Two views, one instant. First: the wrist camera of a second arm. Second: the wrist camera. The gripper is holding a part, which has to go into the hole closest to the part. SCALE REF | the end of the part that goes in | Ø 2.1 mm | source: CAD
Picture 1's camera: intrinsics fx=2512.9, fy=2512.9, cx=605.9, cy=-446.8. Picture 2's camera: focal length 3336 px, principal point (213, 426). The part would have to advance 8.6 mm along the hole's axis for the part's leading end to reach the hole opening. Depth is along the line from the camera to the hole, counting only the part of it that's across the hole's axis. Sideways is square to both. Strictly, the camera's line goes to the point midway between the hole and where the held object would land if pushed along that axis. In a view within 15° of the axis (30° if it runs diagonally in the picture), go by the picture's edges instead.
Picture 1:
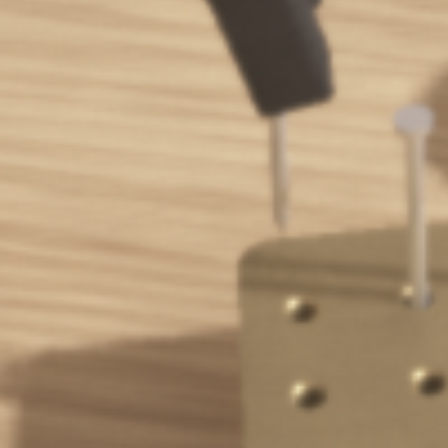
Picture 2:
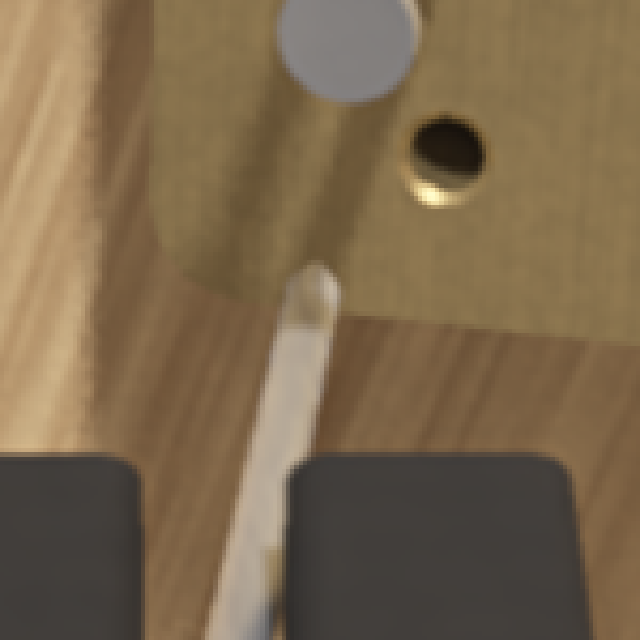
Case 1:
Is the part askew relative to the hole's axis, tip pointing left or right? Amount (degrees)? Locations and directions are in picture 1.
1 degree left

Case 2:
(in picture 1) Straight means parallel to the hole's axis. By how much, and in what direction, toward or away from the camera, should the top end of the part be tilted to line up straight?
6° away from the camera

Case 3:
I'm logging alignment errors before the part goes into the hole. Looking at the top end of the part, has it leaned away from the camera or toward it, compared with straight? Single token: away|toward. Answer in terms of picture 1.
toward

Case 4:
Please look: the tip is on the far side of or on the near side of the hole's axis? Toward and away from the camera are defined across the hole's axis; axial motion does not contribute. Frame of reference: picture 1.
far side

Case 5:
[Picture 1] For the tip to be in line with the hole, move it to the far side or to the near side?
near side

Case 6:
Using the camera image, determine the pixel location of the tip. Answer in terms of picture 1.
(281, 232)

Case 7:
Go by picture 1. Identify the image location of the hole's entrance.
(302, 310)

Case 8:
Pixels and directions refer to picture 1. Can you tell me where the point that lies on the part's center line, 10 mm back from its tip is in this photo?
(279, 171)

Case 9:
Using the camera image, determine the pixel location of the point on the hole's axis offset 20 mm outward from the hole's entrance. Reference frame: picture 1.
(295, 175)

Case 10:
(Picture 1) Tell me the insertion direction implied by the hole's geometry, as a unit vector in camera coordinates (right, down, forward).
[-0.01, 0.89, 0.45]

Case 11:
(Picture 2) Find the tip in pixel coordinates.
(318, 265)

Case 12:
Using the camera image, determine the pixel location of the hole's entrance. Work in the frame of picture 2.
(445, 158)

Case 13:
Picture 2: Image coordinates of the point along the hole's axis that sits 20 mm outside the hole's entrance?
(361, 341)

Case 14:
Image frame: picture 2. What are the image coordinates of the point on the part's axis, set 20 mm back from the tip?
(274, 474)

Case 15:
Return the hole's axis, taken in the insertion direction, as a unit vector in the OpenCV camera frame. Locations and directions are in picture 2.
[0.21, -0.40, 0.89]

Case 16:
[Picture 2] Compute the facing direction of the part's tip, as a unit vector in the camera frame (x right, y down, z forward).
[0.10, -0.40, 0.91]

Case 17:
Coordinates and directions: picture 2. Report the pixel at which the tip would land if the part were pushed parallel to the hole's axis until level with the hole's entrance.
(356, 191)

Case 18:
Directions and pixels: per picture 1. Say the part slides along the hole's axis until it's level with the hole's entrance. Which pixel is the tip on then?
(285, 289)

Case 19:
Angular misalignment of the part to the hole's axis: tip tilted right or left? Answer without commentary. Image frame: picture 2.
left

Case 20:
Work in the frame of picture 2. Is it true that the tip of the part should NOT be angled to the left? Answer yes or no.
yes
